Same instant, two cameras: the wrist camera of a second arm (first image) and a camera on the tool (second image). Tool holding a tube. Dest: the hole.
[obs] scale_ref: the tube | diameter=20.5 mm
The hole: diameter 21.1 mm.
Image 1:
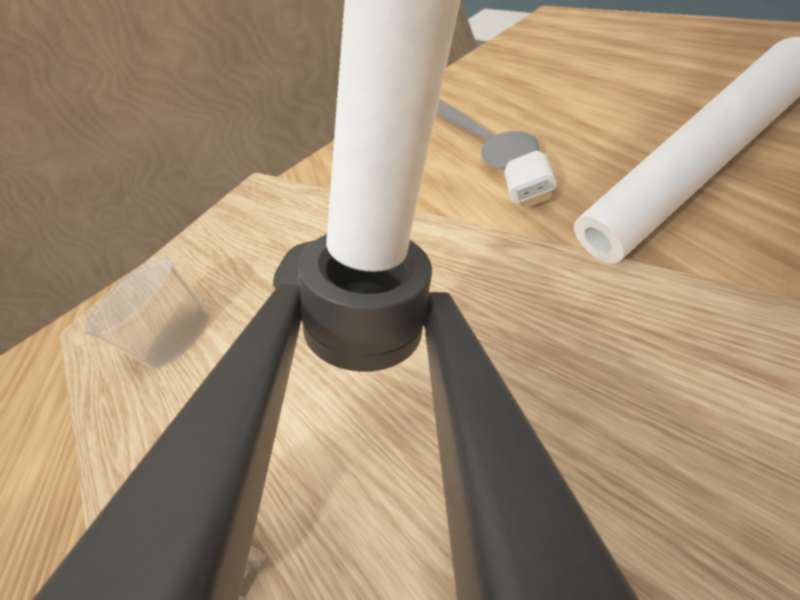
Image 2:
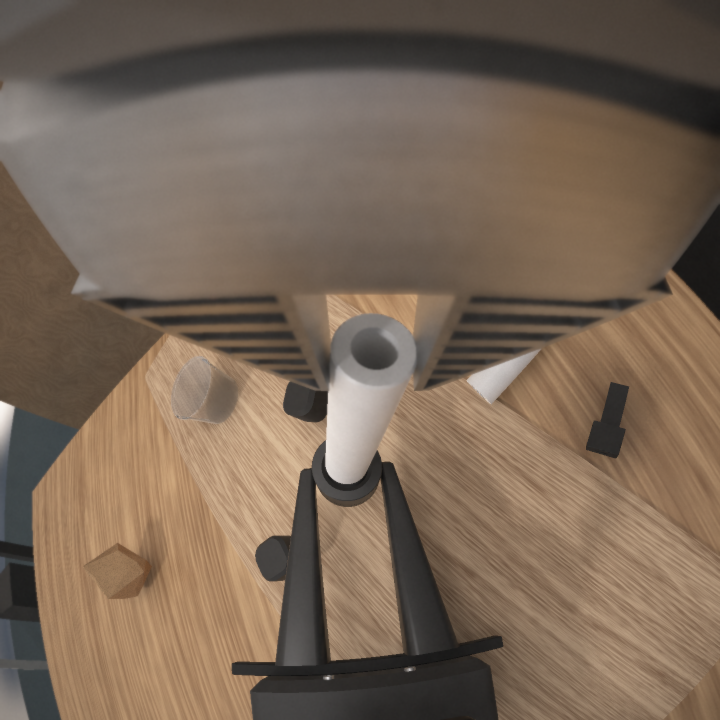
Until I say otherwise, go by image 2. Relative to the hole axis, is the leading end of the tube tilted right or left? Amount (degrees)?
Left, 4 degrees

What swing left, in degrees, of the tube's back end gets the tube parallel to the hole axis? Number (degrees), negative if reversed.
+4

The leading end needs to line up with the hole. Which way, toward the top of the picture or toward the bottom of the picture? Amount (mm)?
0 mm

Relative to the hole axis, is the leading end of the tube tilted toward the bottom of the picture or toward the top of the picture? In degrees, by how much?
0 degrees
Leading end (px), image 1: (367, 245)
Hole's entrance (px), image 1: (366, 262)
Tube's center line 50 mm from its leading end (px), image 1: (398, 26)
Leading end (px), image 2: (346, 463)
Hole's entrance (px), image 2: (346, 466)
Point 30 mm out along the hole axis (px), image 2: (345, 450)
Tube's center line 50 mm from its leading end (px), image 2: (354, 430)
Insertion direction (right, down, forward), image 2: [-0.03, 0.48, 0.88]
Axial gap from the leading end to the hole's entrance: 5 mm
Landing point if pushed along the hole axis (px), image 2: (346, 465)
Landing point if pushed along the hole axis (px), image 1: (366, 262)

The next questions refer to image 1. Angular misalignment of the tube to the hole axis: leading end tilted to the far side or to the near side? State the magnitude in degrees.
0 degrees
